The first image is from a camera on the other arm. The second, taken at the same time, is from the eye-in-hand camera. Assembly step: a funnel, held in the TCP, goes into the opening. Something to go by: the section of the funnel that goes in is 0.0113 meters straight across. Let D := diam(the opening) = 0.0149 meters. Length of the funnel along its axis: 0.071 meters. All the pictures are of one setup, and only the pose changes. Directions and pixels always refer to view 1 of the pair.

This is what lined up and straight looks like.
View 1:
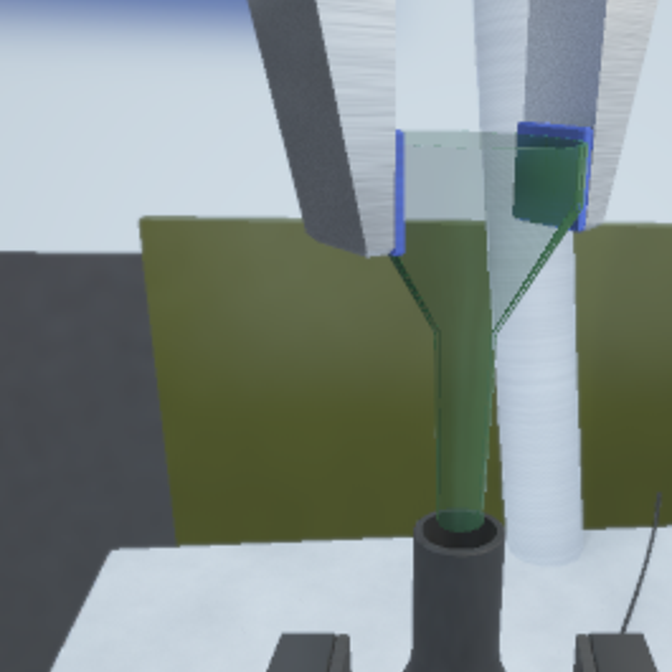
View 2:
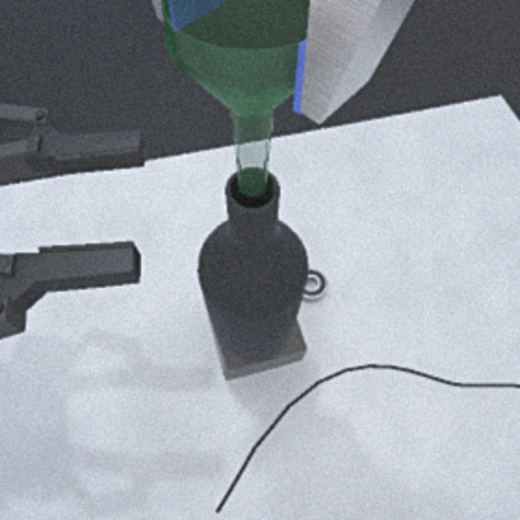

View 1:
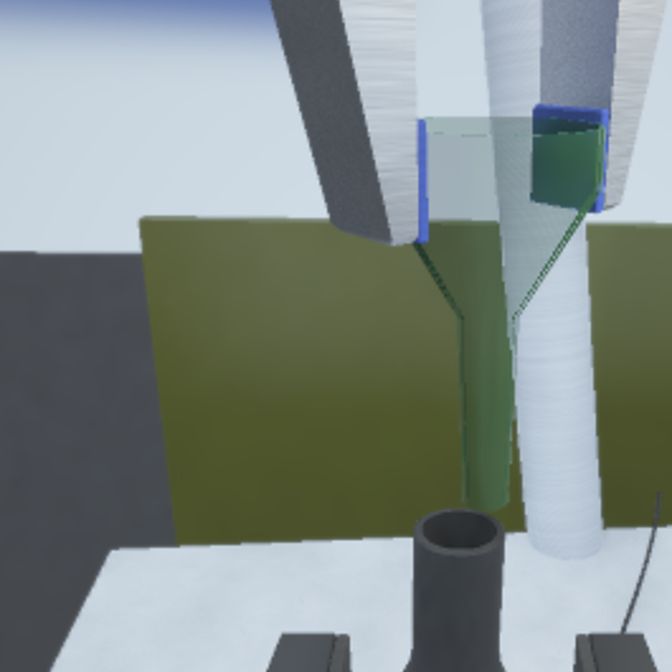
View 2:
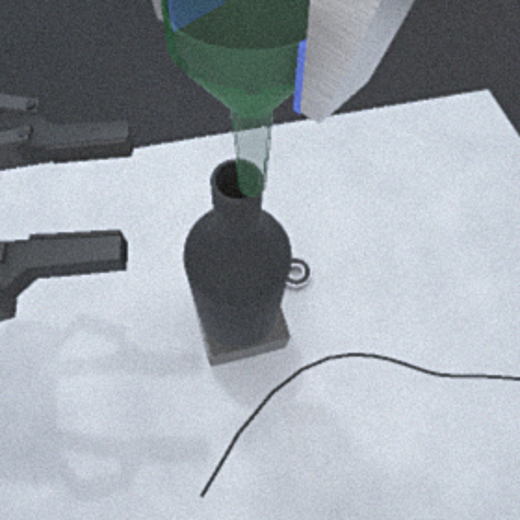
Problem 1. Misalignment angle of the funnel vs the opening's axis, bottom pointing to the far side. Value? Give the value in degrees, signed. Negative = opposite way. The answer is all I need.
1
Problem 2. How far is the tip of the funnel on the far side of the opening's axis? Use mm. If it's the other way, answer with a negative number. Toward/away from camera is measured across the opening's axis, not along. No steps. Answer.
5
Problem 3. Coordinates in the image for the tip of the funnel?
(485, 500)
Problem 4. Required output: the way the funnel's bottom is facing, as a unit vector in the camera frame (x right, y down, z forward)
[-0.01, 0.91, 0.40]

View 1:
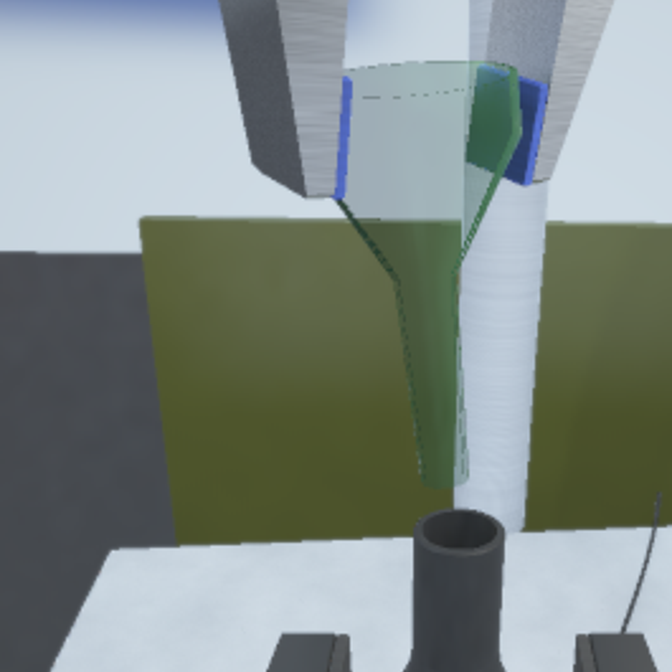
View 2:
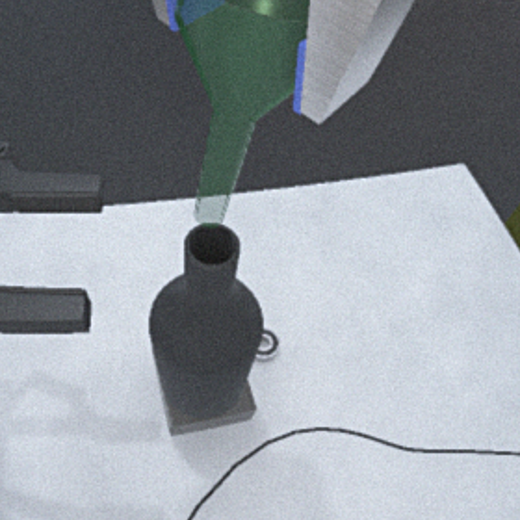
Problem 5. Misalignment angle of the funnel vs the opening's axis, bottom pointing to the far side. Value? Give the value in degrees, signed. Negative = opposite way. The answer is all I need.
-8
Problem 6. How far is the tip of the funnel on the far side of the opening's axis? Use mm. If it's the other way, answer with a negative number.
-1
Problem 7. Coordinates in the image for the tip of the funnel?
(445, 480)
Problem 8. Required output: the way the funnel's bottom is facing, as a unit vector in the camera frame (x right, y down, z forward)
[0.08, 0.96, 0.25]

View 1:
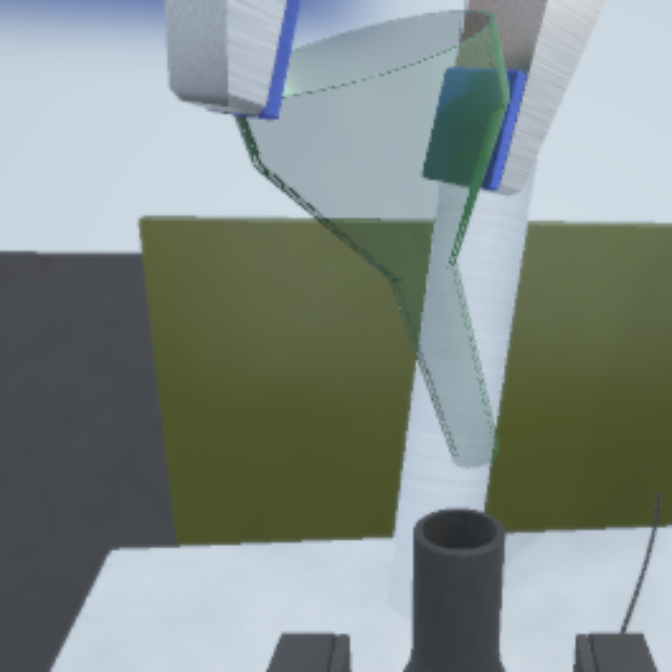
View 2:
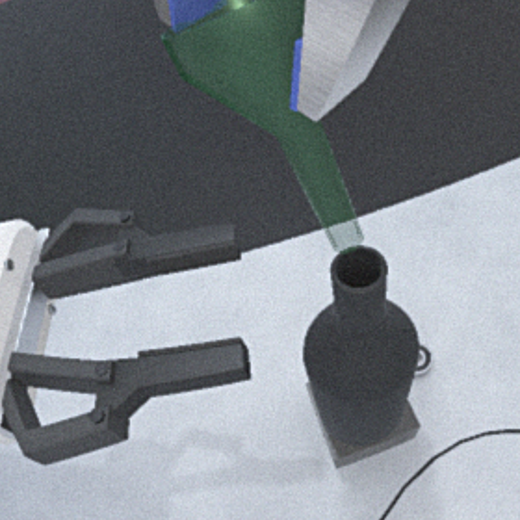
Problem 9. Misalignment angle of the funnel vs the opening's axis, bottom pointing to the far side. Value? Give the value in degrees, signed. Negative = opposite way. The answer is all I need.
13
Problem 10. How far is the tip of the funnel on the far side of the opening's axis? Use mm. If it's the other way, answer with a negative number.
-3
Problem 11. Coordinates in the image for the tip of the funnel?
(476, 452)
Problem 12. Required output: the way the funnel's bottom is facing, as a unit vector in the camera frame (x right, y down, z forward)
[0.22, 0.80, 0.56]

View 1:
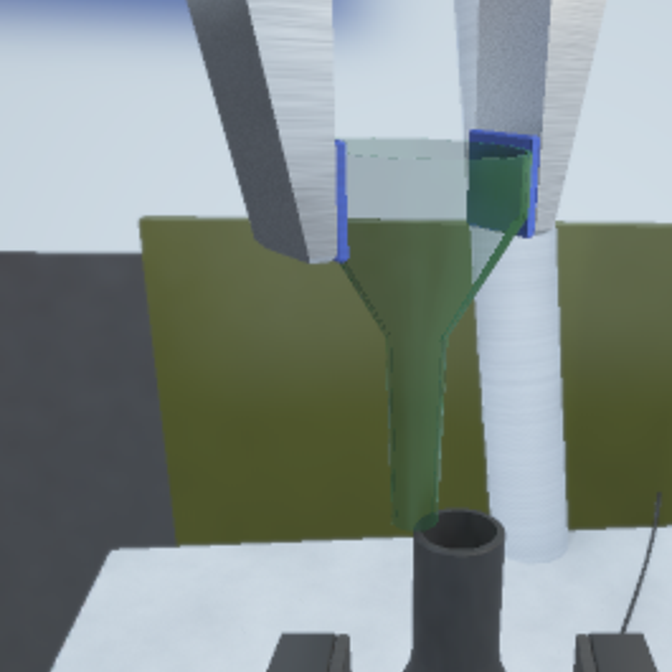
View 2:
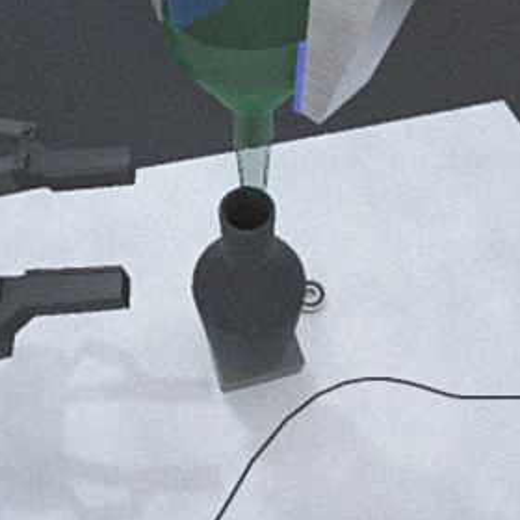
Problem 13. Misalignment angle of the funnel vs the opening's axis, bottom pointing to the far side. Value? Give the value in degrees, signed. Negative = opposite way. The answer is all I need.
0
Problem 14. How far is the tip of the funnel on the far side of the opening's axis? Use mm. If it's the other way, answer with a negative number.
3
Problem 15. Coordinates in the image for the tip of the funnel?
(414, 520)
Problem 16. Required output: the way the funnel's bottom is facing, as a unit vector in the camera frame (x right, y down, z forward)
[-0.04, 0.92, 0.39]
